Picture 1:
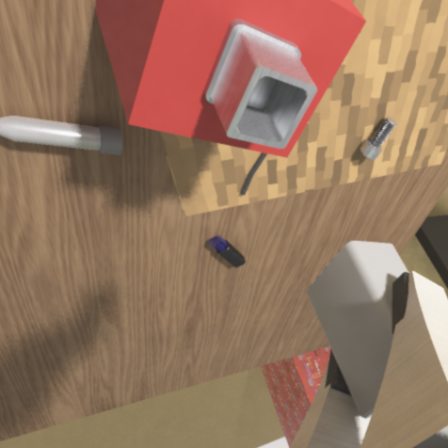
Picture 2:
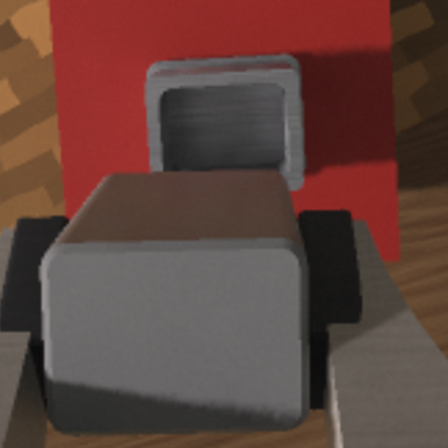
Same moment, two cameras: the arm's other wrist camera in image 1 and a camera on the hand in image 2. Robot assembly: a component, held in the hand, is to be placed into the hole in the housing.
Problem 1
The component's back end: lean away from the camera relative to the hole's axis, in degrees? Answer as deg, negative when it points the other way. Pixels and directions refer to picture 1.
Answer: 0
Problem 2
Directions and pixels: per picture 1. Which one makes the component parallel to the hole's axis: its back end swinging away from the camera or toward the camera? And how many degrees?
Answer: 0°
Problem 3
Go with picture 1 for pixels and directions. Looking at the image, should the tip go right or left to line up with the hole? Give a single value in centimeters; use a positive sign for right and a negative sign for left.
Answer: 0.06
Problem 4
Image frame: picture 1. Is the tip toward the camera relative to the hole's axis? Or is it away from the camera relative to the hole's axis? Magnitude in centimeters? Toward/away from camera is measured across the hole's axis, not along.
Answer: toward, 0.57 cm
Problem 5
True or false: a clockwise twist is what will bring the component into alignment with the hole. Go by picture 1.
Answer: False
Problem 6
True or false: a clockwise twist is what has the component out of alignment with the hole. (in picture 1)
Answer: True
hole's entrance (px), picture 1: (272, 111)
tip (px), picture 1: (348, 266)
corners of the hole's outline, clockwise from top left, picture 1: (261, 73), (310, 91), (281, 143), (234, 132)
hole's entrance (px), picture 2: (224, 134)
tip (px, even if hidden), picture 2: (194, 240)
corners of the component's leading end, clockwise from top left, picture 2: (104, 178), (281, 174), (284, 301), (109, 305)
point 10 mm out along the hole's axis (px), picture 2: (223, 139)
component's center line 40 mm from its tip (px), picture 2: (179, 321)
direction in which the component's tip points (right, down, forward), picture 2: [0.00, -0.11, 0.99]
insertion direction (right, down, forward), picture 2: [0.00, -0.11, 0.99]
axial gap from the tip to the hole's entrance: 8.85 cm
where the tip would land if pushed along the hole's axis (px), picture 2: (211, 153)
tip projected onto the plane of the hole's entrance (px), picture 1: (266, 102)
